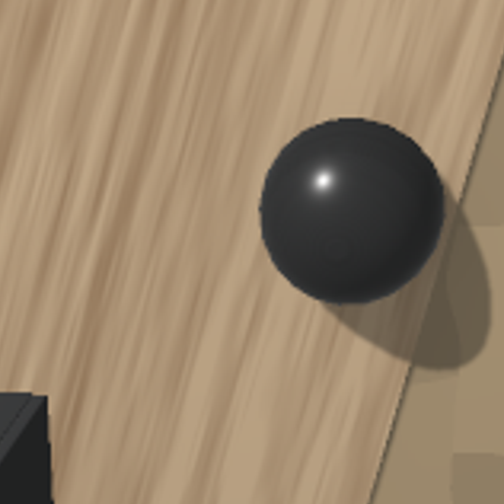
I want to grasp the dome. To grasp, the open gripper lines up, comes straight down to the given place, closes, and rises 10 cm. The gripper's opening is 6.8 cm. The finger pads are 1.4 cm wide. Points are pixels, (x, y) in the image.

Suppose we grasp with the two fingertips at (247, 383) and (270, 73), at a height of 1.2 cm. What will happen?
It slips out as the fingers close.
